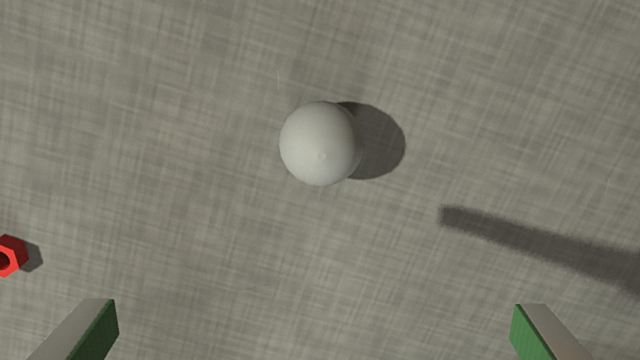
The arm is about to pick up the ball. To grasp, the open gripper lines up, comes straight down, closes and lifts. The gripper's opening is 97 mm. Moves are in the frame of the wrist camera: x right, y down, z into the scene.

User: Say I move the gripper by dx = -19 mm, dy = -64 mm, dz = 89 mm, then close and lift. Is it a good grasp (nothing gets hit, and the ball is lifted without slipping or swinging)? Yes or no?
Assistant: No

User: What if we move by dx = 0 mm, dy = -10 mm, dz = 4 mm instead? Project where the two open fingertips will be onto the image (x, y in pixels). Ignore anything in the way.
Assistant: [124, 272] and [505, 277]

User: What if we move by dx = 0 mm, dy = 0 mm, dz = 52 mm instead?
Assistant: [179, 274] and [452, 277]
